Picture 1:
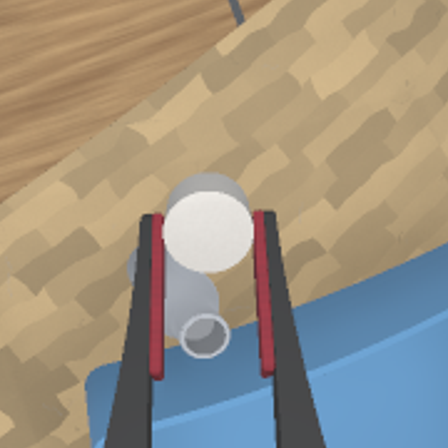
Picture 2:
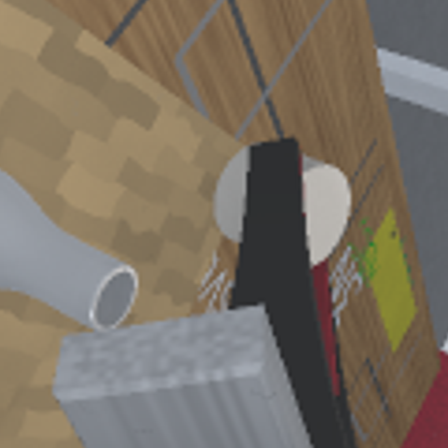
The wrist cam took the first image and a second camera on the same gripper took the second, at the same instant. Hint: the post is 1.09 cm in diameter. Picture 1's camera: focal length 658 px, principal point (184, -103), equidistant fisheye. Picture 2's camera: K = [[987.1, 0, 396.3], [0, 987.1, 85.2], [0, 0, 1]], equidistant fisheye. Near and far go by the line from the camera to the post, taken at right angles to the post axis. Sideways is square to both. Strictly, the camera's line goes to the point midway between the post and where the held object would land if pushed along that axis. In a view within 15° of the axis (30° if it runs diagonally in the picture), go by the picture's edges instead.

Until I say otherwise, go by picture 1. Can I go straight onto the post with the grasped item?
No. Swing the grasped item's tail end 11° right and 11° toward the top of the picture, pivoting on its leading end. Move the grasped item 0.0294 m toward the bottom of the picture. Then slide it straight on.

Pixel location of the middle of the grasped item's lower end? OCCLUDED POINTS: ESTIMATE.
(207, 210)

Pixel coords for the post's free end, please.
(205, 336)

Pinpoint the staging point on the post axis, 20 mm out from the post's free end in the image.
(227, 367)

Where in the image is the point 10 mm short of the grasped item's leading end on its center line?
(208, 226)

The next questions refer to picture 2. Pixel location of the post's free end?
(115, 299)

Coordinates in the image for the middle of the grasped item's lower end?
(252, 191)

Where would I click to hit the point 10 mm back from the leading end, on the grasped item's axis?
(296, 210)

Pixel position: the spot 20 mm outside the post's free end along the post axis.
(229, 357)

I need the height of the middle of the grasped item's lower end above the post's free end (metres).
0.0046

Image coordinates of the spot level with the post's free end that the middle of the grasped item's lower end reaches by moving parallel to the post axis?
(228, 181)

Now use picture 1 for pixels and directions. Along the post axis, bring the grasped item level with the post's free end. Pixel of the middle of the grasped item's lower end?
(203, 207)
